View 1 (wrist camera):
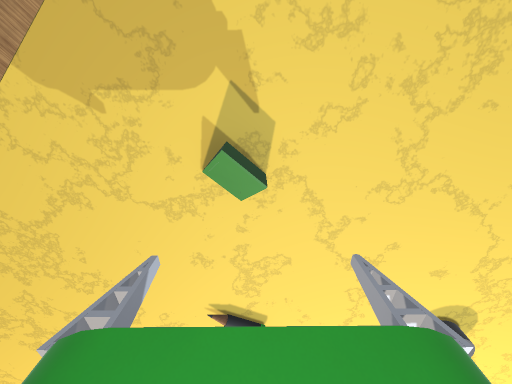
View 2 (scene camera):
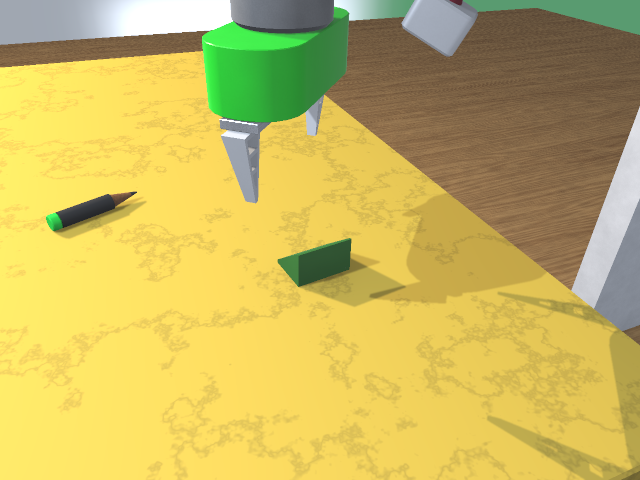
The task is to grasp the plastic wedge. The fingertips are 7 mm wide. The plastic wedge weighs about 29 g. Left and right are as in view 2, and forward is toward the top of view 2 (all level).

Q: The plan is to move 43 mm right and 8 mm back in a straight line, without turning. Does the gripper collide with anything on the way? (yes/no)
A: no
